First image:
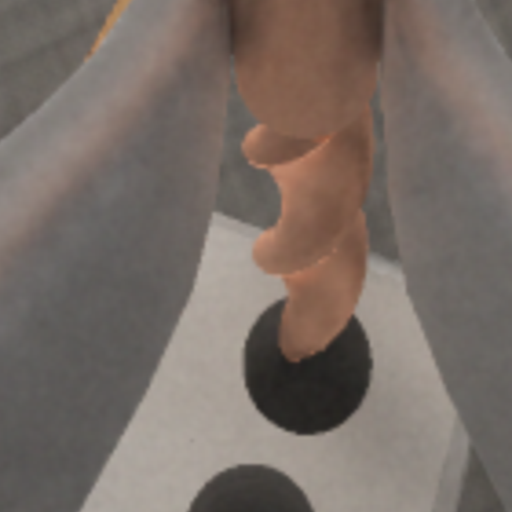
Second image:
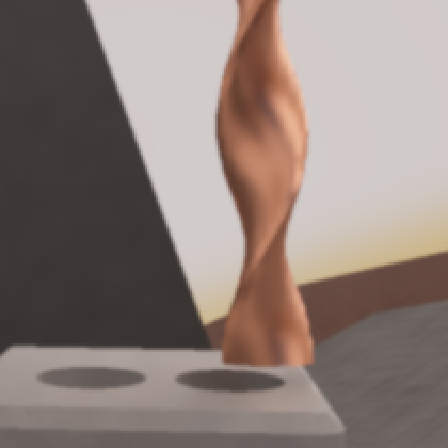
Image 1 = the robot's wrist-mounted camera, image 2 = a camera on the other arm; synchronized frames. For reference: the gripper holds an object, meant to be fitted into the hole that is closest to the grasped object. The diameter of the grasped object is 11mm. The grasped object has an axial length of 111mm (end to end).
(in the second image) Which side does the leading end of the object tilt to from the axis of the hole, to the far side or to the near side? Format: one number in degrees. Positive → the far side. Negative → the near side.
1
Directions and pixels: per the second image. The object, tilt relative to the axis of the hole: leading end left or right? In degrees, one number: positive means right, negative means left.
3
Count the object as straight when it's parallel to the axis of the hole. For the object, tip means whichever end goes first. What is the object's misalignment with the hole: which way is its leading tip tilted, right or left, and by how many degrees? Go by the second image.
Right, 3 degrees
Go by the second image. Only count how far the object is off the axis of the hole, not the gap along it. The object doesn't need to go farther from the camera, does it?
No, it doesn't.
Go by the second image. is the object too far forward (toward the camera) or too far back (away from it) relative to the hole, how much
too far back, 1.5 mm
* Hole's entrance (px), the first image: [307, 362]
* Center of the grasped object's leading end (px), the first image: [311, 305]
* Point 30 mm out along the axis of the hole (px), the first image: [305, 251]
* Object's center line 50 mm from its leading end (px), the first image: [307, 123]
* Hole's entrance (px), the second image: [229, 380]
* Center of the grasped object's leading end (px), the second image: [267, 362]
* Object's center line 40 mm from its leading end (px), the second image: [259, 25]
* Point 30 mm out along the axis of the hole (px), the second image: [234, 126]
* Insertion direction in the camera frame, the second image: [-0.02, 1.00, 0.02]
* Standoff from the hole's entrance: 2.0 mm
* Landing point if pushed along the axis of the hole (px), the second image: [267, 378]
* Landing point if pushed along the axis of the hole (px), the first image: [311, 312]
